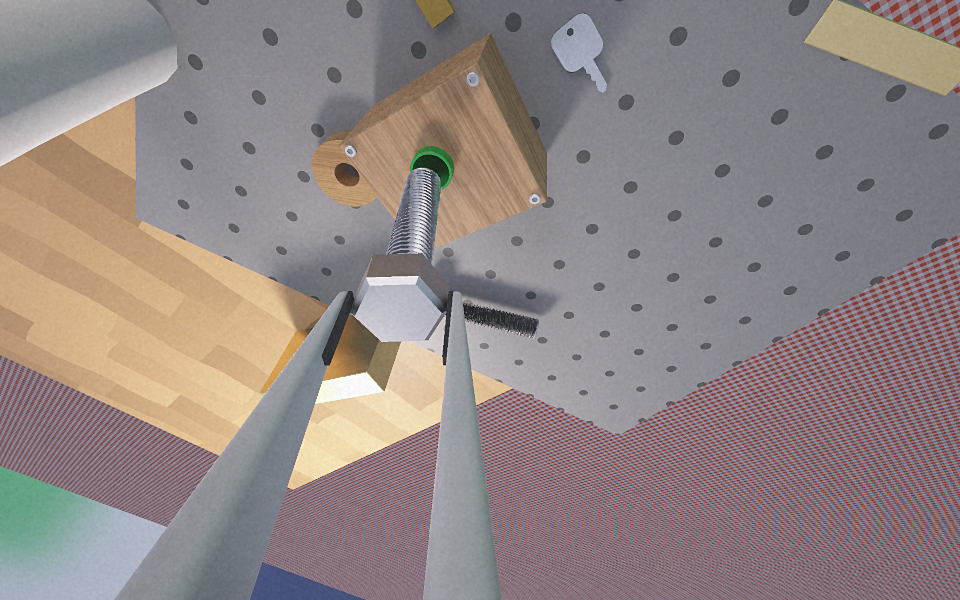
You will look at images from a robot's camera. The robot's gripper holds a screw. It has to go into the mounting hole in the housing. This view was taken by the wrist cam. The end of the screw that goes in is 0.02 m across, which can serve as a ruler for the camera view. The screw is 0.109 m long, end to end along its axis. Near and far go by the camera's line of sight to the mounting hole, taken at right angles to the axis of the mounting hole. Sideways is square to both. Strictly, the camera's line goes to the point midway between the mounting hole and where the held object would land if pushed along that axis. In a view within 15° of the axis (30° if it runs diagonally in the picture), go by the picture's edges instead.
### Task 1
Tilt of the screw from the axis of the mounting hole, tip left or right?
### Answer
left

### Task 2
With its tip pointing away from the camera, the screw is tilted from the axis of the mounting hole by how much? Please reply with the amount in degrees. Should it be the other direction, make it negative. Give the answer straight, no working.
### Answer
+5

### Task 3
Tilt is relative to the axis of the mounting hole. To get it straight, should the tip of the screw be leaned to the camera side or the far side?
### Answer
Lean it 5° to the camera side.

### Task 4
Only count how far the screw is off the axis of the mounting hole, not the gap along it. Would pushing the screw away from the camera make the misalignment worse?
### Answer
Yes

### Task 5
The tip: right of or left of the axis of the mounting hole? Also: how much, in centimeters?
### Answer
0.1 cm left

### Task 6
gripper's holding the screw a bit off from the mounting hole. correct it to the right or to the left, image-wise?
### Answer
to the right

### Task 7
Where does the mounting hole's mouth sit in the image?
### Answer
(430, 172)

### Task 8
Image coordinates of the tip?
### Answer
(423, 183)

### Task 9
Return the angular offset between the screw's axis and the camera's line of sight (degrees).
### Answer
26

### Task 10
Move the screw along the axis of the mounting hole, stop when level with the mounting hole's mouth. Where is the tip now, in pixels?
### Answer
(428, 174)

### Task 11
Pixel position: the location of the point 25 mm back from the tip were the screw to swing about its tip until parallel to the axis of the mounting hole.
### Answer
(413, 206)

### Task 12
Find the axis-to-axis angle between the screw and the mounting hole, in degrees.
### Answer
8
